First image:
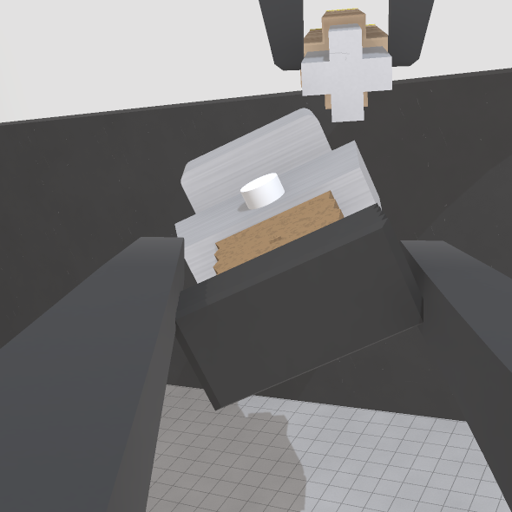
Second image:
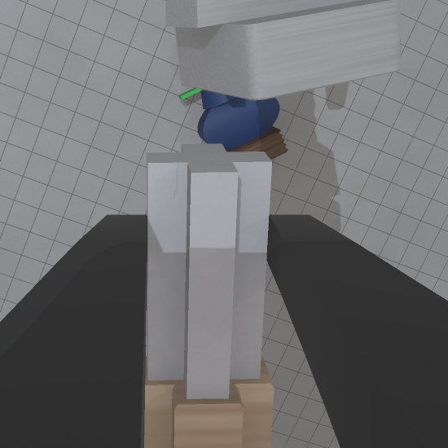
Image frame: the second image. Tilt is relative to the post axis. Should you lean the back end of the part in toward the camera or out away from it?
away

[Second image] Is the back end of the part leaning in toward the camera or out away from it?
toward

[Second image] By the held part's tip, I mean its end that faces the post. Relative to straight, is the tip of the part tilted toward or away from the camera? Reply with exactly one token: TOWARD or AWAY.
AWAY

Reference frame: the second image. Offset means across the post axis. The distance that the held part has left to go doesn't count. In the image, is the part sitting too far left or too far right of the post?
Right

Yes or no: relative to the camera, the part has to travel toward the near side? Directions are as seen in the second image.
Yes

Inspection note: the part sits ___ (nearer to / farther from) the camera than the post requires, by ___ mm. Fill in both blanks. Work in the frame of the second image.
Farther from, 29 mm

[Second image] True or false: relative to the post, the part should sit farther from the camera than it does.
False

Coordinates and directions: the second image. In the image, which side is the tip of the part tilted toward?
Right

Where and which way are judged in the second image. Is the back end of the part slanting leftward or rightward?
It slants leftward.

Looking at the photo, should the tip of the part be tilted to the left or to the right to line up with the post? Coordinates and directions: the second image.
To the left.
